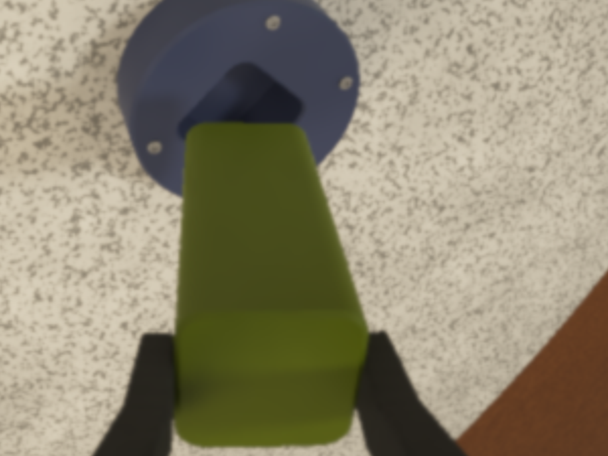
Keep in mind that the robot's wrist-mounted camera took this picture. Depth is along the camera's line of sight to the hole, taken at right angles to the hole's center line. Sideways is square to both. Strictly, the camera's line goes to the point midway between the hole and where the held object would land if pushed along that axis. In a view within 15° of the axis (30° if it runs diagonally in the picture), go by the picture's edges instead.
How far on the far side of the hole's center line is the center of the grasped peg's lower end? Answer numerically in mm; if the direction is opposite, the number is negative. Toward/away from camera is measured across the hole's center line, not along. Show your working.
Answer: Tip at (245, 177), hole at (242, 120)
Gap along the axis ≈ 39.6 mm
Pushed straight in, it lands at (210, 110)
Its miss has a component of 24.5 px toward the camera
Scale that way ≈ 2.11 px/mm
Offset = 24.5 / 2.11 = 11.6 mm
Answer: -11.6
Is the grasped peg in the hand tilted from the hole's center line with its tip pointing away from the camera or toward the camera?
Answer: Away
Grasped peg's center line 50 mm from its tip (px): (254, 259)
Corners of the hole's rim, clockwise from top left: (243, 57), (309, 108), (241, 176), (171, 133)
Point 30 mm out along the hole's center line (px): (270, 169)
